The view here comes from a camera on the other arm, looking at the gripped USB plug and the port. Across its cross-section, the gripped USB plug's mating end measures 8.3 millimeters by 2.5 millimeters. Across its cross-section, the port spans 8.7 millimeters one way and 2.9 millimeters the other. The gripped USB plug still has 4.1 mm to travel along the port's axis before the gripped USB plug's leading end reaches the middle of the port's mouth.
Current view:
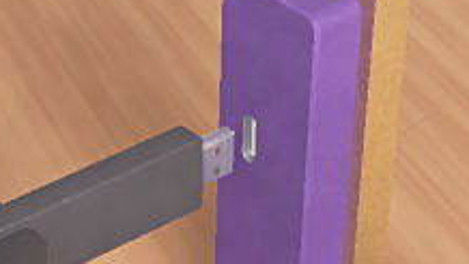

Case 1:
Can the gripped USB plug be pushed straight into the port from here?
Yes. It's lined up and straight, so push it straight in.
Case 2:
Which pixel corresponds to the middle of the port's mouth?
(249, 139)
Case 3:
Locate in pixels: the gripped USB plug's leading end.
(228, 149)
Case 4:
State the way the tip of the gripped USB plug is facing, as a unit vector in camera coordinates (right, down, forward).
[0.83, -0.32, 0.45]
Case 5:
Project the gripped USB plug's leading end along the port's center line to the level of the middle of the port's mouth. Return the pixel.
(249, 139)
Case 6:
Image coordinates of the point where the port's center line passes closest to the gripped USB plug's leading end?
(228, 148)
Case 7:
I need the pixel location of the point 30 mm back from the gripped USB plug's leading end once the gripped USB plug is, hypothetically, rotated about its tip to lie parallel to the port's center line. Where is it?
(68, 223)
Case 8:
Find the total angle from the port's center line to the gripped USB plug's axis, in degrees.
0 degrees
